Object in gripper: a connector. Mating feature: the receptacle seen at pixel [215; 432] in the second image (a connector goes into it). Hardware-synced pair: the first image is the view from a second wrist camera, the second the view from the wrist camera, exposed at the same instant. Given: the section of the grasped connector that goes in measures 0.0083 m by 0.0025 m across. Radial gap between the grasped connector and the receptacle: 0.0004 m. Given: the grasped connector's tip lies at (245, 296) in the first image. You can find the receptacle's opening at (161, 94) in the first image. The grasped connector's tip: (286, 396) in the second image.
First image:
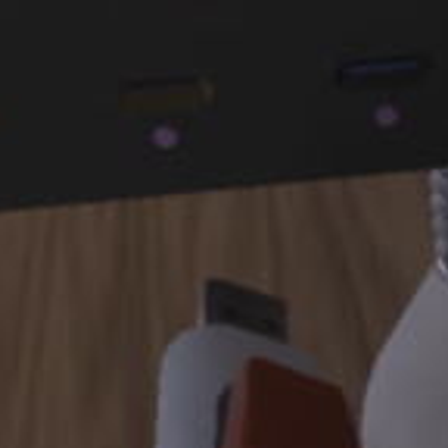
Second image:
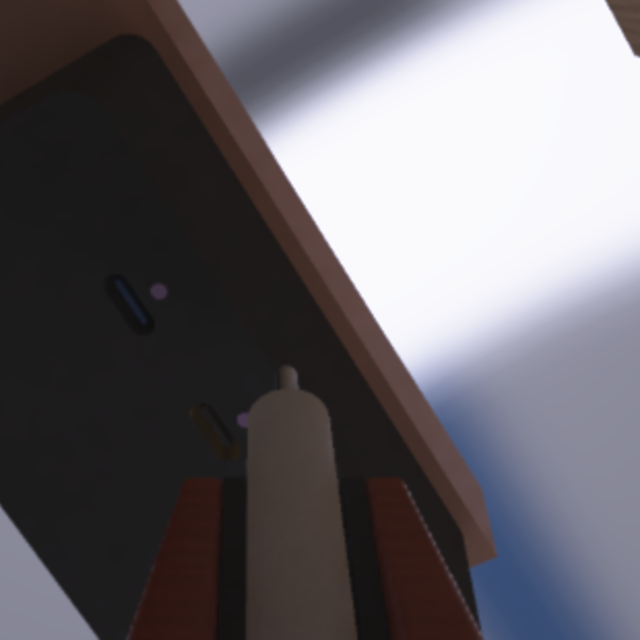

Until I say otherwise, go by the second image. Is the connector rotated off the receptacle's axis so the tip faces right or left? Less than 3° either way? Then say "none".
Left

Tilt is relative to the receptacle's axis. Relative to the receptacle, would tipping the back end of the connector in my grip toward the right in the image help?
No

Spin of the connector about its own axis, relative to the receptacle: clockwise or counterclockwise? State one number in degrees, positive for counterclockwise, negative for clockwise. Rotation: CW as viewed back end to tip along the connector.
-27.7

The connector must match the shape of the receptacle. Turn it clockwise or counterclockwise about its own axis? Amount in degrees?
Counterclockwise, 27.7°

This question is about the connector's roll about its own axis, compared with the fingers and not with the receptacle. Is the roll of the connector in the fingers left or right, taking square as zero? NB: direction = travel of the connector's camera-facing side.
Left

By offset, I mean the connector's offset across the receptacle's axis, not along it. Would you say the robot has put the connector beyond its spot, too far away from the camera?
No

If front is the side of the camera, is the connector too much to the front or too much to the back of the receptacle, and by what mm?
Too much to the front, 13.7 mm.
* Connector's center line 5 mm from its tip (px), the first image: (245, 346)
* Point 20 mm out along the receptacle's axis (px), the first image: (163, 264)
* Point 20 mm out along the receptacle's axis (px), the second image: (189, 565)
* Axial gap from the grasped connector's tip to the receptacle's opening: 9.3 mm
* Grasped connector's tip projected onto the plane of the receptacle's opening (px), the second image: (290, 347)
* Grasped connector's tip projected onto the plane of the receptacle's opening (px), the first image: (238, 218)

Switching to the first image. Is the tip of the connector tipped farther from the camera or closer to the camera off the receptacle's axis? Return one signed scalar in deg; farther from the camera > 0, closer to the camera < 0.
-3.7
